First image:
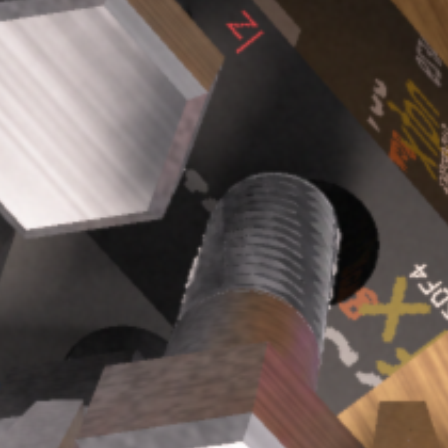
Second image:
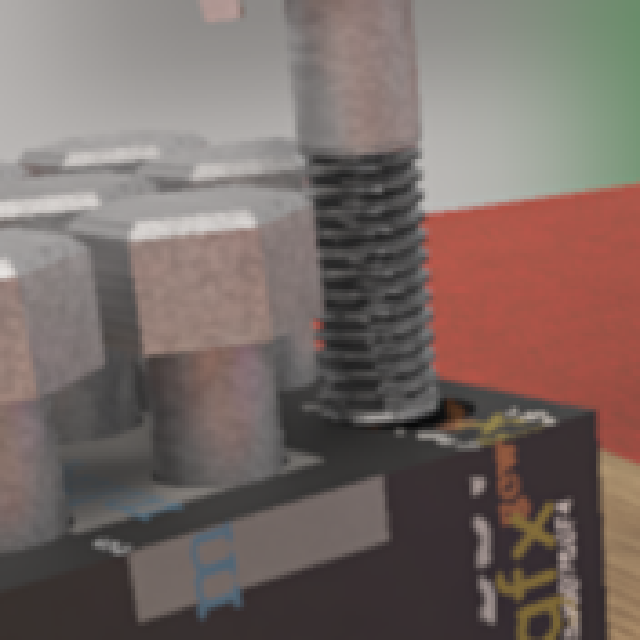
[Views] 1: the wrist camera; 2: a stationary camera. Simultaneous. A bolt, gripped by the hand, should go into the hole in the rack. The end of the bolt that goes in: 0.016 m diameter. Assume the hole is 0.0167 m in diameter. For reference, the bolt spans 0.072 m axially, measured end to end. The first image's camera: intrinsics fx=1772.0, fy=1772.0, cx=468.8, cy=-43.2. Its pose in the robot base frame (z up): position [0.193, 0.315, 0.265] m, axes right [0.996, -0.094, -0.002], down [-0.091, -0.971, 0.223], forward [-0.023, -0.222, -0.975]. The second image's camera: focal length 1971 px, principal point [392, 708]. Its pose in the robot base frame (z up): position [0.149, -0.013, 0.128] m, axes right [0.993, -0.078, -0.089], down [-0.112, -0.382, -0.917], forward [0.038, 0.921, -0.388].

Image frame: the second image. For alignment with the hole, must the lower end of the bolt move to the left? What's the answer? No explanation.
No
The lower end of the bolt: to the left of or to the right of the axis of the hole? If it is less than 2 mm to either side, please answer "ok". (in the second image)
Left
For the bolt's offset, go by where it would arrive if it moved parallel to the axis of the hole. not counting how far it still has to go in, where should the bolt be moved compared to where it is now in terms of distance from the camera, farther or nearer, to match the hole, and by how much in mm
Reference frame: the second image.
nearer, 2 mm
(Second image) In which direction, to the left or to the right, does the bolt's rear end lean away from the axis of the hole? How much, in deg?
Right, 1°
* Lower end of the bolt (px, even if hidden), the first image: [275, 230]
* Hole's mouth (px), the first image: [310, 244]
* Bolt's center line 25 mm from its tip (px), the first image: [253, 320]
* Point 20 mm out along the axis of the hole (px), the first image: [294, 313]
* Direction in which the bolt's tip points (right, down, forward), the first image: [-0.01, -0.24, 0.97]
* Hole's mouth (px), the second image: [412, 413]
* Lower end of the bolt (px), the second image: [380, 410]
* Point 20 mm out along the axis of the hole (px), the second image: [399, 258]
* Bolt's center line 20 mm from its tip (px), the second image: [368, 256]
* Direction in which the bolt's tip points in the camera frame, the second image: [0.07, 0.91, 0.40]
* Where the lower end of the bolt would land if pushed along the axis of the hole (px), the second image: [380, 412]
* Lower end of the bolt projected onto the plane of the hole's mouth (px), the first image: [275, 229]
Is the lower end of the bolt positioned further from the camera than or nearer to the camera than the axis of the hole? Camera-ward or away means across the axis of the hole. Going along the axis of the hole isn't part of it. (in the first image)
Nearer
